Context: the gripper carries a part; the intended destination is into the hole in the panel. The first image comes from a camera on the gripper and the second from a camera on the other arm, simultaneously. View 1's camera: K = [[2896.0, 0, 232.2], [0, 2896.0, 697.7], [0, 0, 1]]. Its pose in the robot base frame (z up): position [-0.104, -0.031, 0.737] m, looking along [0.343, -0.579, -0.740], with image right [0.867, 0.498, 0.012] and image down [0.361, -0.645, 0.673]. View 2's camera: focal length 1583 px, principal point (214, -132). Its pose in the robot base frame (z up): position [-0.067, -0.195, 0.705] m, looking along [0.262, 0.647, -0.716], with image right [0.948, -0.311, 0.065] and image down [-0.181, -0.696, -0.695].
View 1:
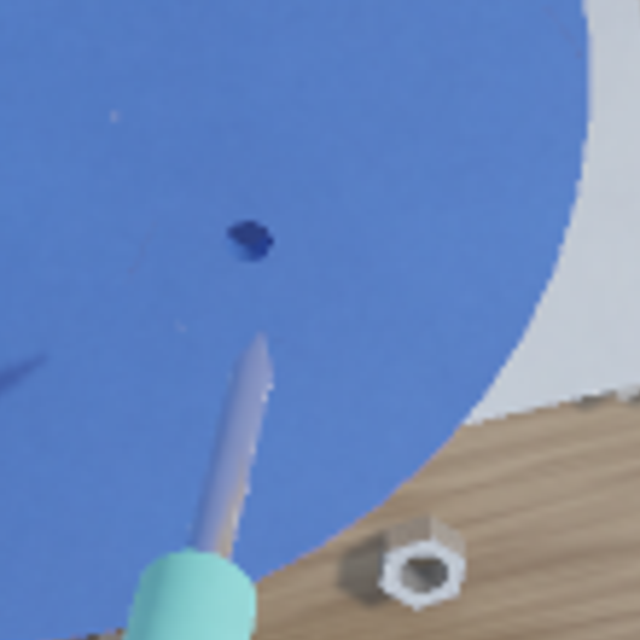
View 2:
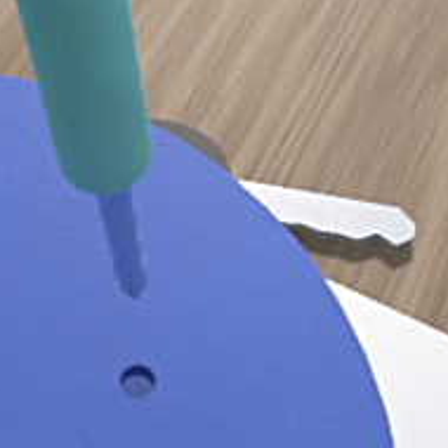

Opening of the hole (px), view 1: (248, 241)
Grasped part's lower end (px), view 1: (260, 334)
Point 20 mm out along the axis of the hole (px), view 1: (252, 410)
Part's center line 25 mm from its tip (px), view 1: (204, 567)
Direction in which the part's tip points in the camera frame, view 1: [0.14, -0.66, 0.74]
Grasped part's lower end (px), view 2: (135, 298)
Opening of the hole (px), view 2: (137, 381)
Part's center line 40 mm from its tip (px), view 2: (87, 69)
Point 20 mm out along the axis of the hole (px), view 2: (144, 273)
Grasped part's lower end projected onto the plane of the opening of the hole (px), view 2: (131, 367)
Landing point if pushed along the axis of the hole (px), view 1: (256, 225)

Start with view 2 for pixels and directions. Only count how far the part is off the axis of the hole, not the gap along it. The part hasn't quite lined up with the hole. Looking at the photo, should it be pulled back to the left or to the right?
It should be pulled back to the right.

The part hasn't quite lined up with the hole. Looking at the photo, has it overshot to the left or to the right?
It has overshot to the left.

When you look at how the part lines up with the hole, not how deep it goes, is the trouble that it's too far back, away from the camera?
Yes

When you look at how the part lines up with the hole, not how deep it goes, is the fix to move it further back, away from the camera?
No

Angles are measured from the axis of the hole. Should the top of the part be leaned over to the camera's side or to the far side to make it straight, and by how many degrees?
To the far side, 7 degrees.

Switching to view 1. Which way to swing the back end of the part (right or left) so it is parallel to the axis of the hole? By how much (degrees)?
Right, 9 degrees
